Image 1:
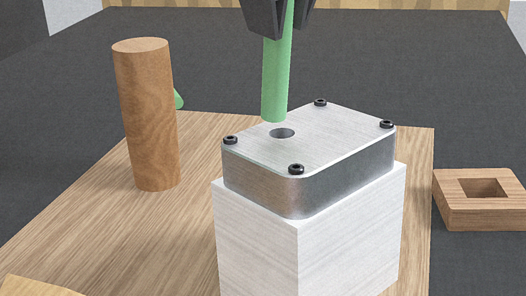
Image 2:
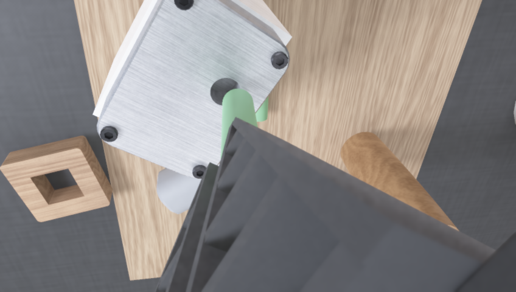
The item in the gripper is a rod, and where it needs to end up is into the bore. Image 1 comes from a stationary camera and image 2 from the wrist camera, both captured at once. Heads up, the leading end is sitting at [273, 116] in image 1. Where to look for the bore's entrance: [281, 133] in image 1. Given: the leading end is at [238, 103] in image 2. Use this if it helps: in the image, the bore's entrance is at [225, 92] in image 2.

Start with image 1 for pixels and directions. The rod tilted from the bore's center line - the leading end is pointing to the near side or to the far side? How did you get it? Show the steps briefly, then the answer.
If it were straight, the rod would be seen about 67° from end-on
It's seen about 59° from end-on
Its tail end leans 67 - 59 = 8° to the near side, so its leading end points to the far side
Final answer: far side
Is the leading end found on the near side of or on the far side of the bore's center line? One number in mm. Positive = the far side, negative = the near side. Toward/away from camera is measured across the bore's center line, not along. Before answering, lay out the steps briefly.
Image 1: leading end at [273, 116], bore at [281, 133]
Image 2: leading end at [238, 103], bore at [225, 92]
Let g be the gap along the axis, d the offset away from image 1's camera, and s the offset to the right in image 1
s ≈ -3.3 mm
In image 1 it looks 7.4 mm out along the axis: 0.91 g + 0.41 d = 7.4
In image 2 it looks 4.9 mm out along the axis: 0.44 g + 0.9 d + 0.03 s = 4.9
Solving: g = 7.2 mm, d = 2.0 mm
Final answer: +2.0
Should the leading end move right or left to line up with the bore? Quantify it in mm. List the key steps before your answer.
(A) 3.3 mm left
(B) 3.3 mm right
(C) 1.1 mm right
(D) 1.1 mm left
Leading end at [273, 116], bore at [281, 133]
Gap along the axis ≈ 7.2 mm
Pushed straight in, it lands at [274, 131]
Its miss has a component of 7.7 px left
Scale that way ≈ 2.32 px/mm
Offset = 7.7 / 2.32 = 3.3 mm
Final answer: B
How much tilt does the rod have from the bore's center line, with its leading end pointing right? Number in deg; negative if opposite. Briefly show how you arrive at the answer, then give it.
Leading end at [273, 116]
30 mm back along its center line: [276, 51]
If it were straight, that would be at [271, 47]
The difference has a component of 5.7 px right
At about 2.49 px/mm, that's 5.7 / 2.49 = 2.3 mm
Its tail end leans asin(2.3 / 30) = 4° that way, so its leading end points left
Final answer: -4
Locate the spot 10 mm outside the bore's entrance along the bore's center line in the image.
[281, 111]
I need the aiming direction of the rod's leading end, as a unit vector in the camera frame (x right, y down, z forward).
[-0.04, 0.83, 0.56]
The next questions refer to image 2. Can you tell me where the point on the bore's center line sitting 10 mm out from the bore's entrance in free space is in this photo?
[228, 104]
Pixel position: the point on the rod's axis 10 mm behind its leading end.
[238, 113]
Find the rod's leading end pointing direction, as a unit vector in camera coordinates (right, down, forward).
[-0.07, -0.45, 0.89]
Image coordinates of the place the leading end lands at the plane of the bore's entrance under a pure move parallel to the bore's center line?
[235, 94]
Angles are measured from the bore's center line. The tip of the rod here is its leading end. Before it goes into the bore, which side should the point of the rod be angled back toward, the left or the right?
It should be angled back toward the left.
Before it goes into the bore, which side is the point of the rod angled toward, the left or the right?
It's angled toward the right.
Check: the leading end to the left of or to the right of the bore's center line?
right
